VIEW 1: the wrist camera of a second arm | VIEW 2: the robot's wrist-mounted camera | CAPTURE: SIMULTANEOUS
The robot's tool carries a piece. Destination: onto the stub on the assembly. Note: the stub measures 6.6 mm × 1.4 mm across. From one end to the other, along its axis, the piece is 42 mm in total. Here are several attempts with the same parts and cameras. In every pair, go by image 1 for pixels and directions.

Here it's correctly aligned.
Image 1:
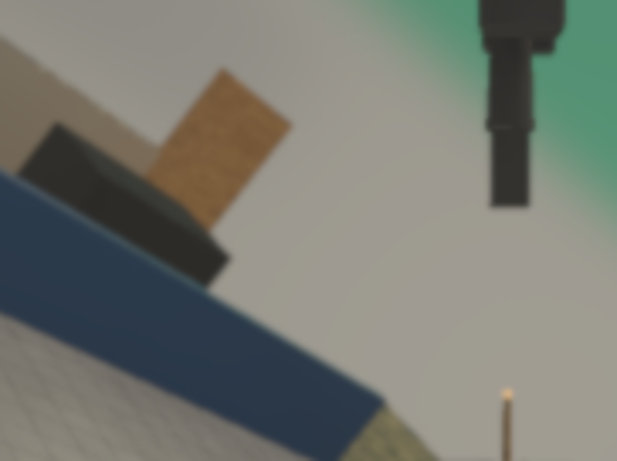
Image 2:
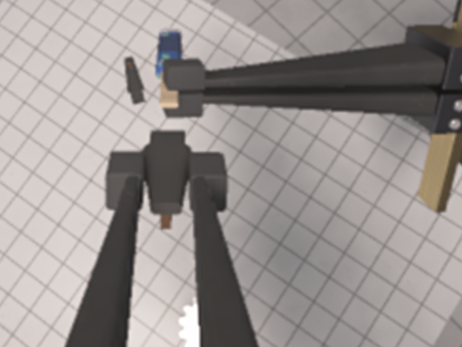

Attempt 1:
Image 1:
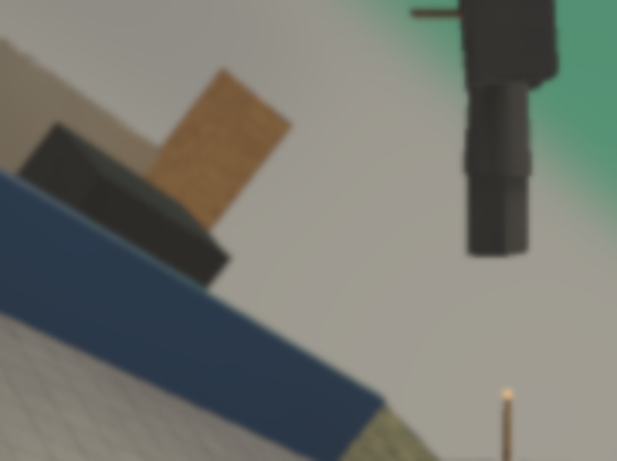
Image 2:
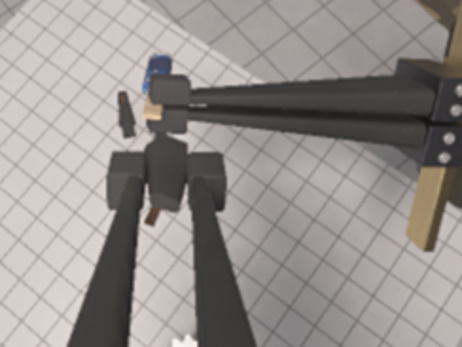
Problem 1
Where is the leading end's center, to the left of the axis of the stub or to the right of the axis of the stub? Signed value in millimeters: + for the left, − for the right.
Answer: 1.6

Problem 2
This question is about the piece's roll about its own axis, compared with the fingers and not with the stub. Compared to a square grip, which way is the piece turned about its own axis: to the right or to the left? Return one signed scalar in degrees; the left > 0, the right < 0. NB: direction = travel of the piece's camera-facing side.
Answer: 22

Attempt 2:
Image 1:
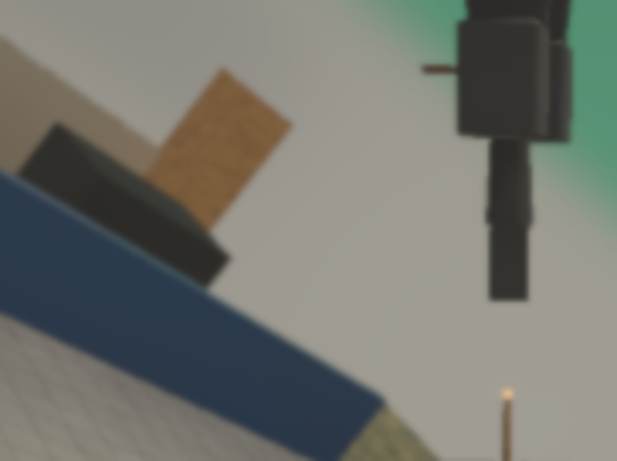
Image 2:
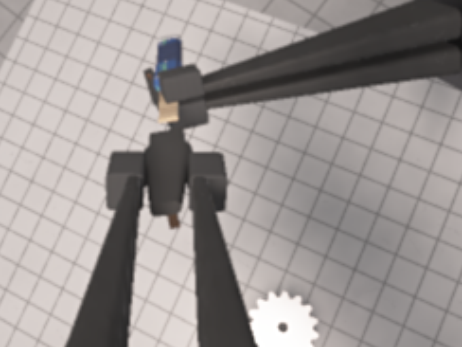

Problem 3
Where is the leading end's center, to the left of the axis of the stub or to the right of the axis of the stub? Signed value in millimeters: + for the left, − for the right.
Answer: -0.1

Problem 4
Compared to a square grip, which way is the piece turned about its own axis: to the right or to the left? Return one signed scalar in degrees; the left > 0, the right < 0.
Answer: -12
